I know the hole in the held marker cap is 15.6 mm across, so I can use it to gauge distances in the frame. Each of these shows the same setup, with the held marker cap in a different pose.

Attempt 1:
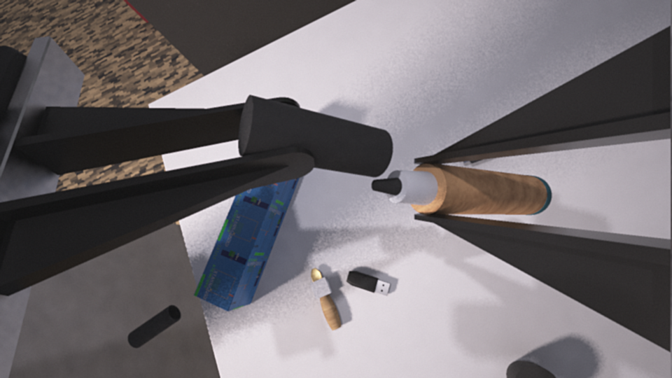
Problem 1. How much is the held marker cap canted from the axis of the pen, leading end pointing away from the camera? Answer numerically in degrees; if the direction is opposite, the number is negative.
-2

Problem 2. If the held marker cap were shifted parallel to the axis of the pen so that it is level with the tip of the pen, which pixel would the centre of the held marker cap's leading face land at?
[379, 153]

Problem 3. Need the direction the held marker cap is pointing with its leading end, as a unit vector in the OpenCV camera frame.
[0.87, 0.11, 0.48]

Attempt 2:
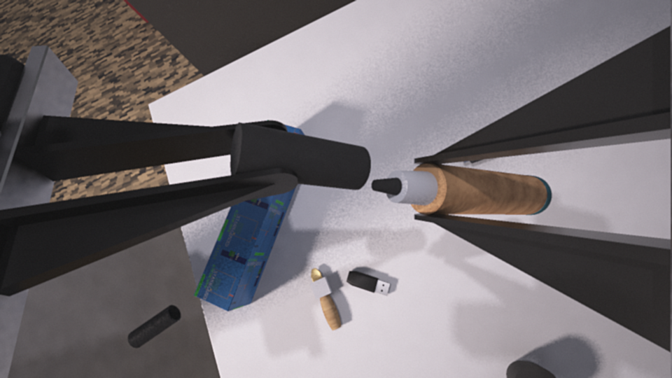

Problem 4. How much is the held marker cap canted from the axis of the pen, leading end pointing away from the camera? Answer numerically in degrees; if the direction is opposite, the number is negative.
-1

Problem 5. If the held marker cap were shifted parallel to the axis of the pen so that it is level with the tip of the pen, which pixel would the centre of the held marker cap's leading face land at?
[359, 168]

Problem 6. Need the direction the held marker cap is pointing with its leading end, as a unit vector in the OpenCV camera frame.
[0.87, 0.09, 0.48]

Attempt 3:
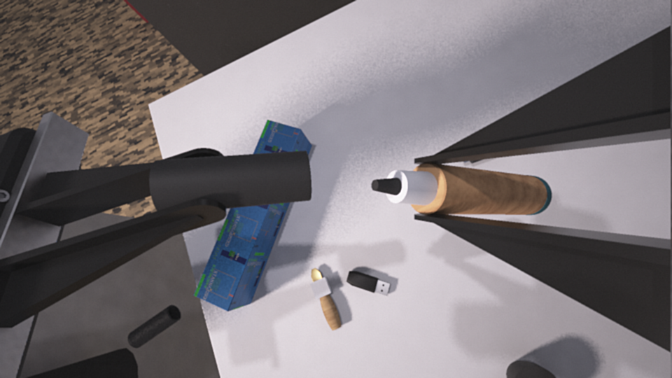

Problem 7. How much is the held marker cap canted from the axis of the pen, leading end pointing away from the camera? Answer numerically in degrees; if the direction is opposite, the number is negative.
-19

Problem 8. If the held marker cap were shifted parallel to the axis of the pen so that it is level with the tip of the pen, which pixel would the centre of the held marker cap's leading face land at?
[362, 179]

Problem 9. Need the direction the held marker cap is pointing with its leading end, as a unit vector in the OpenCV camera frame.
[0.98, -0.09, 0.20]

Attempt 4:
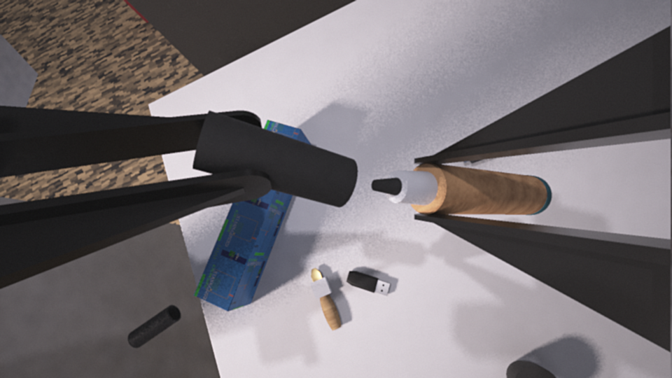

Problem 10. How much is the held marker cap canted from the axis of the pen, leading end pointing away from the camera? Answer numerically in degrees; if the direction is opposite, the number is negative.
-8

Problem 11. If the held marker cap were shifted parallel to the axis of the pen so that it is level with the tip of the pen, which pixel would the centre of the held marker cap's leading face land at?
[374, 185]

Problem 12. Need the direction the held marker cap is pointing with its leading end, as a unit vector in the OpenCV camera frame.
[0.89, 0.26, 0.37]

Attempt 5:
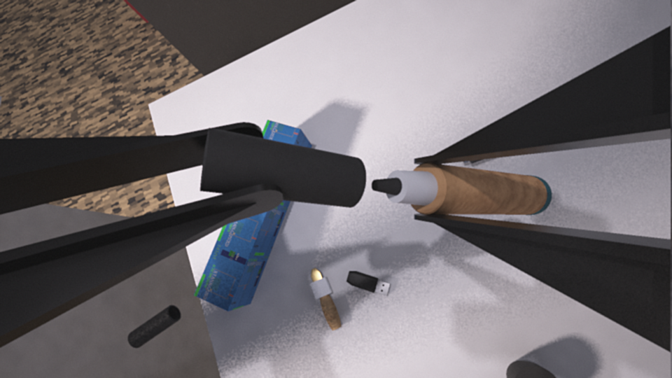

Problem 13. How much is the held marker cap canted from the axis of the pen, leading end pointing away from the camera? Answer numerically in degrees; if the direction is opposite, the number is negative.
-4

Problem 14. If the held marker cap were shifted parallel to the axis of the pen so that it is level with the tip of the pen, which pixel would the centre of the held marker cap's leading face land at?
[377, 184]

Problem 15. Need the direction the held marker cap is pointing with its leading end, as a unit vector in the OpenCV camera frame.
[0.89, 0.12, 0.45]
